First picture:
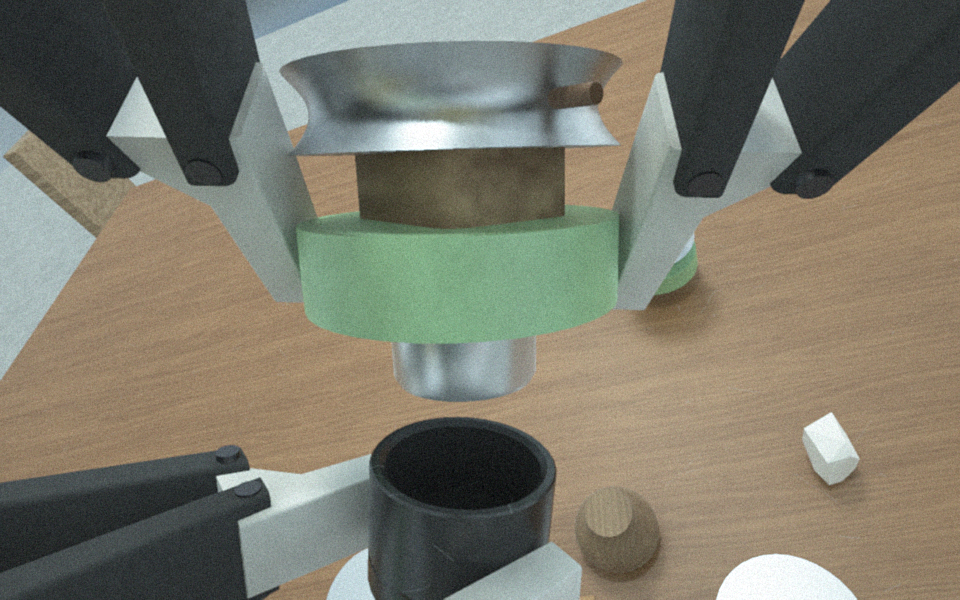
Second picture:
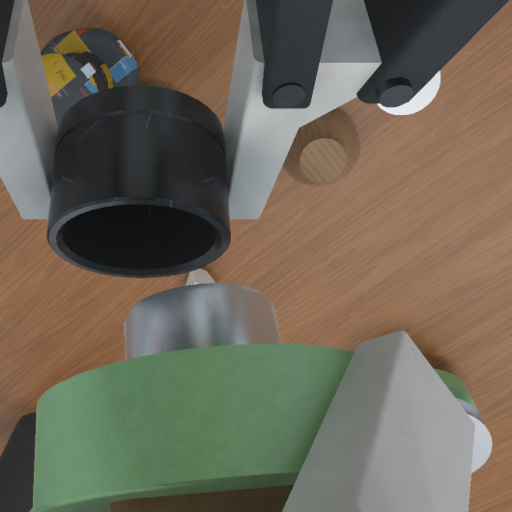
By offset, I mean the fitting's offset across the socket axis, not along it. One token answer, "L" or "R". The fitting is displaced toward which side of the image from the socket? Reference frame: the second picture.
R
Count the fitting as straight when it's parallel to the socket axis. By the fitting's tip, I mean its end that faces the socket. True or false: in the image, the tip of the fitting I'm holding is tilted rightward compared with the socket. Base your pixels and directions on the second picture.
False
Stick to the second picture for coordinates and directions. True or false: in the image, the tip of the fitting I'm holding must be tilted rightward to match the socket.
True
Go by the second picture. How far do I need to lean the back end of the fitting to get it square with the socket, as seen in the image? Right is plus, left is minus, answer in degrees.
-4°
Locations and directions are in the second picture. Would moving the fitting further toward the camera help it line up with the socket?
Yes
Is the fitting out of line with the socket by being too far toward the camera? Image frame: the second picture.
No
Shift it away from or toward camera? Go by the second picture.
Toward
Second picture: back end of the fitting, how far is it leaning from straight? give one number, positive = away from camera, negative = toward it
-4°
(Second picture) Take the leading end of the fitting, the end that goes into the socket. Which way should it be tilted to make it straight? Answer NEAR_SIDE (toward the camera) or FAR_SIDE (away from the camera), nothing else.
NEAR_SIDE
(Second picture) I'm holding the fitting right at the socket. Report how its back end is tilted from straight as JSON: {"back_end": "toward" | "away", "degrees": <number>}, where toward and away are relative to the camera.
{"back_end": "toward", "degrees": 4}
